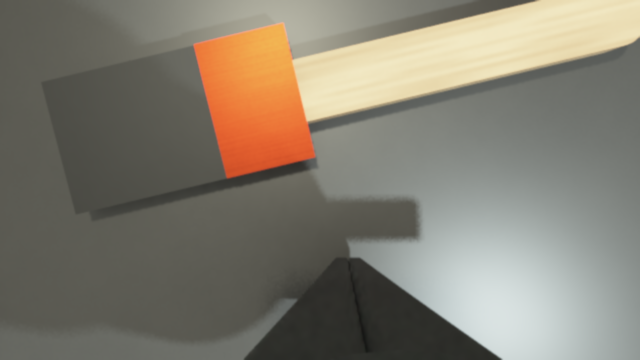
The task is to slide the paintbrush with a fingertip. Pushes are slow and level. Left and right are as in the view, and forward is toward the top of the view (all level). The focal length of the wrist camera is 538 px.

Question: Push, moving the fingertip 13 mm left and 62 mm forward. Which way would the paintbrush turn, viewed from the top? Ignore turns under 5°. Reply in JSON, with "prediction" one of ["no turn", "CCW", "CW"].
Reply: {"prediction": "no turn"}

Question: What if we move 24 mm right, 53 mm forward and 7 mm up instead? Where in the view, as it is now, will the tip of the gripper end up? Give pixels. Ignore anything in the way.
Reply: (433, 105)
